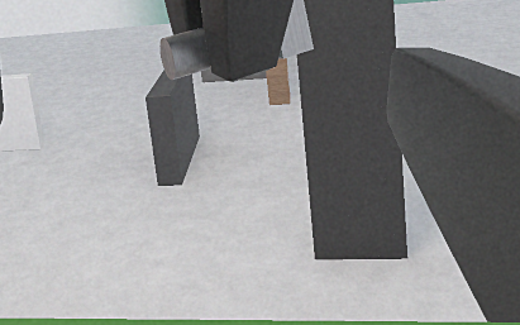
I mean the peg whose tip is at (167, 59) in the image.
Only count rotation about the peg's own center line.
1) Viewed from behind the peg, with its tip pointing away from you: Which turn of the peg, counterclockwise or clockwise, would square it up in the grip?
counterclockwise
